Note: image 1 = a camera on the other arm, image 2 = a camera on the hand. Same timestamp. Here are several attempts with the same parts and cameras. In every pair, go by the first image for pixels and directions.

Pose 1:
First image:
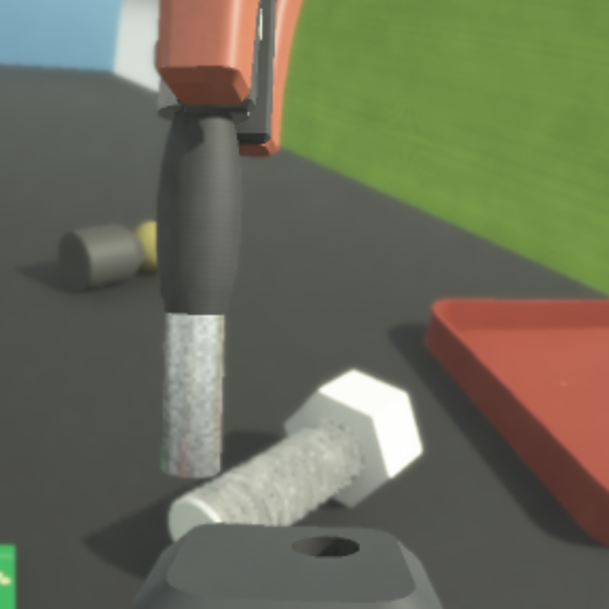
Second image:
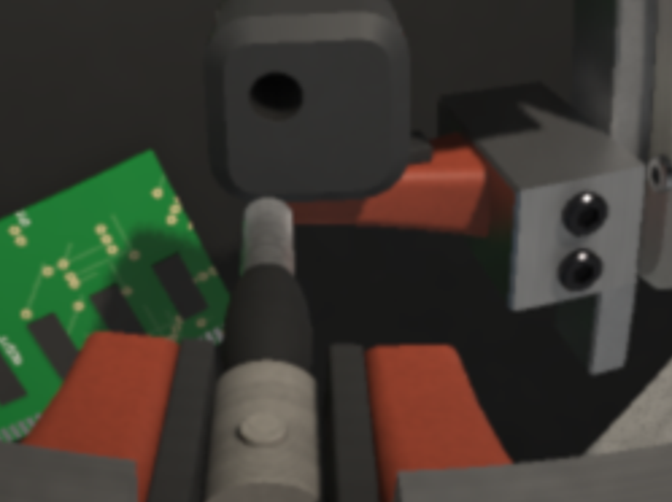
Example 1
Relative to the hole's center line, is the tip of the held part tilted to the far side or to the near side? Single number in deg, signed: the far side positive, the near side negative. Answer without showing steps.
2
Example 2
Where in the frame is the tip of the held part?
[190, 471]
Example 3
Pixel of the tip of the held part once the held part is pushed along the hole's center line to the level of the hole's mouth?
[188, 534]
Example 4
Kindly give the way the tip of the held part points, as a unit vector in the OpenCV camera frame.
[-0.03, 0.99, -0.16]

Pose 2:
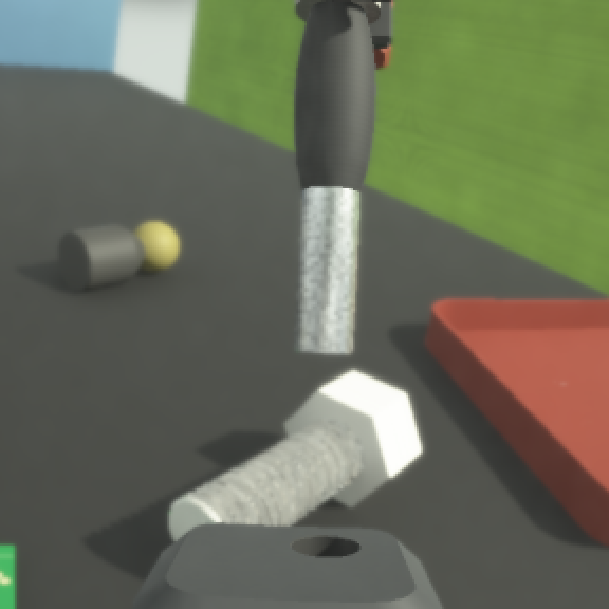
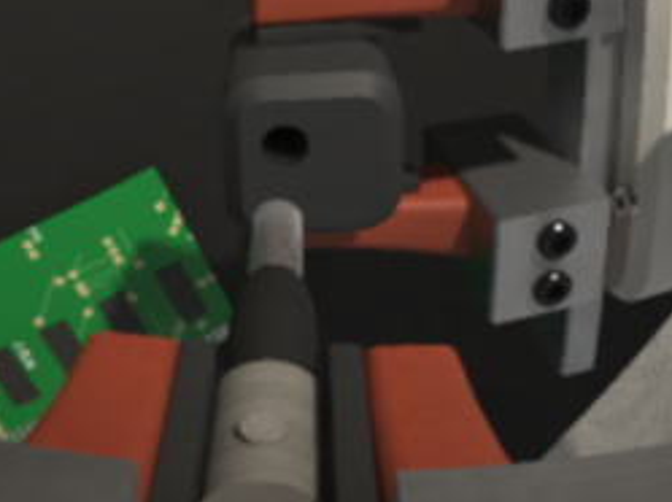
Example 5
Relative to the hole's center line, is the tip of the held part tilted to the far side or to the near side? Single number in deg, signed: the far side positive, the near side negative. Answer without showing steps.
-2
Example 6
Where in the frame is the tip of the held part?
[322, 352]
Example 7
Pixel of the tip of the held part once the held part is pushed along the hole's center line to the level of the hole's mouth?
[313, 541]
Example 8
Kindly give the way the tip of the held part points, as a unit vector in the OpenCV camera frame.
[-0.06, 0.97, -0.22]

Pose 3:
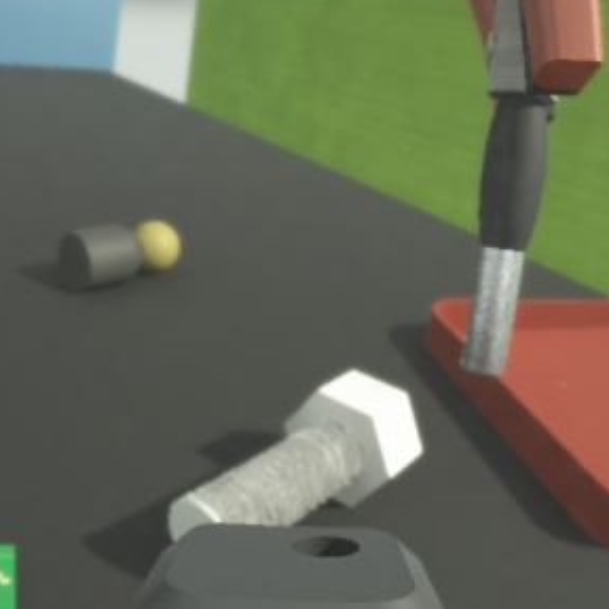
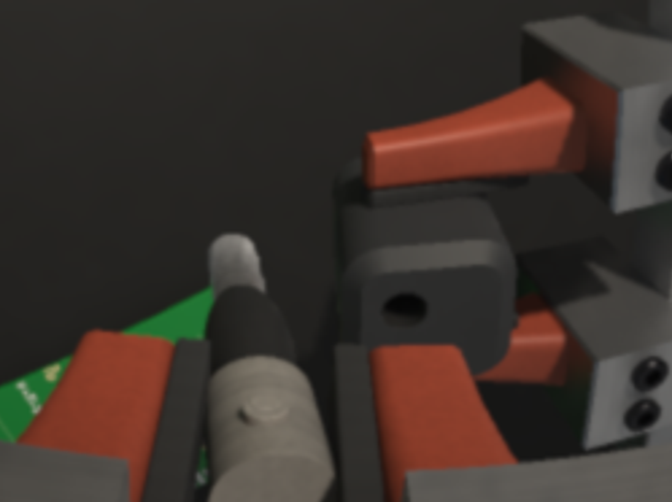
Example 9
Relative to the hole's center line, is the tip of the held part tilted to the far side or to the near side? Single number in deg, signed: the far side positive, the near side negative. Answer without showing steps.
6
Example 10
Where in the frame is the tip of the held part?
[481, 370]
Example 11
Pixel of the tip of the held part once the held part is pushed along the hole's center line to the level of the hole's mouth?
[475, 488]
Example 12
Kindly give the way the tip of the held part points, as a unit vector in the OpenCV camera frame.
[-0.16, 0.99, -0.05]

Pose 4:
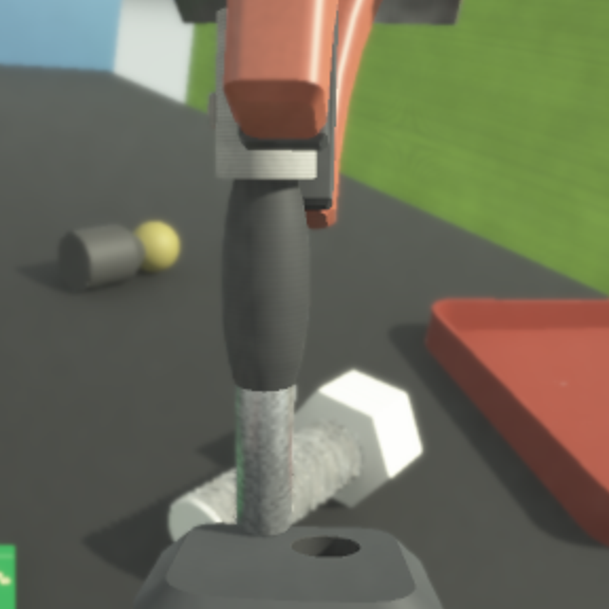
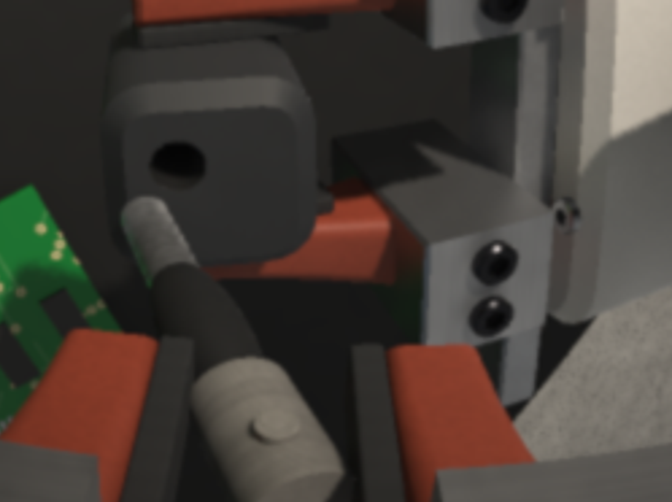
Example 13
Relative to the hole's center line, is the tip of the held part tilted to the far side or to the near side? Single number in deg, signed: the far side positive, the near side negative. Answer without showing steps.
12
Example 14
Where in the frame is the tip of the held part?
[264, 523]
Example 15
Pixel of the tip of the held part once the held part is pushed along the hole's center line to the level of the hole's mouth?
[263, 530]
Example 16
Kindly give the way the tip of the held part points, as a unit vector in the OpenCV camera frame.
[0.00, 1.00, 0.02]
